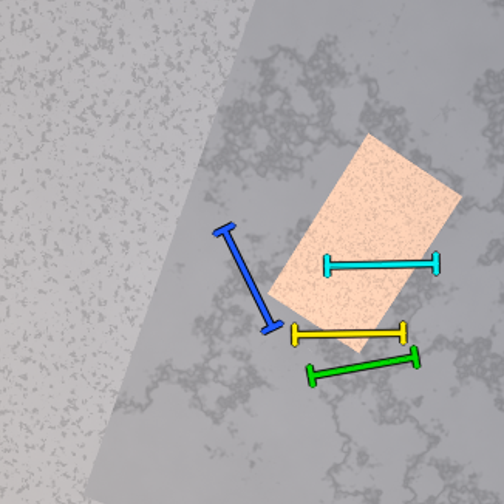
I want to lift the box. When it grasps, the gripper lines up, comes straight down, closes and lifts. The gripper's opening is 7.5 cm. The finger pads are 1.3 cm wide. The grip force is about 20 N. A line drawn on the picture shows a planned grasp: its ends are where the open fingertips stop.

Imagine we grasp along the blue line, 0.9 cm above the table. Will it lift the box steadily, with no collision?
No.
